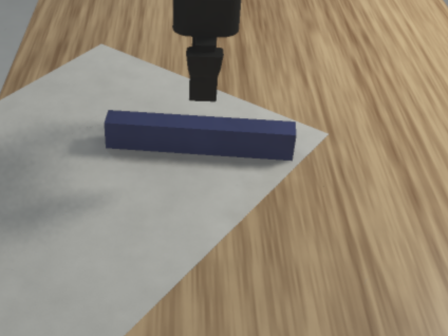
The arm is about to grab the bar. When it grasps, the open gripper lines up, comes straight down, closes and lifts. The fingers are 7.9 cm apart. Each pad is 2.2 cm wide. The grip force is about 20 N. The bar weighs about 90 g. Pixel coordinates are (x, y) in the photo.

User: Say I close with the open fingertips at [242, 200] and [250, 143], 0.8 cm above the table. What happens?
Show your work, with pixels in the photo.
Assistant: Way in: a finger hits the bar at [262, 126].
Answer: A finger hits the bar on the way in.
